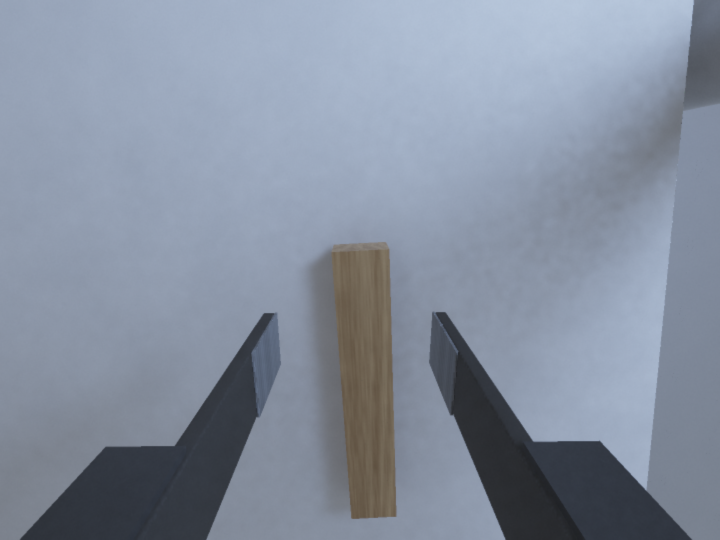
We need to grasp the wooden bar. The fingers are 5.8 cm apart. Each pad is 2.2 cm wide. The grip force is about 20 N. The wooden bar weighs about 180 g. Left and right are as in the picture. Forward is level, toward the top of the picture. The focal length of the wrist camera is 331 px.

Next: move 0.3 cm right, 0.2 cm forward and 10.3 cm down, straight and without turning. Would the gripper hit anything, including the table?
No.
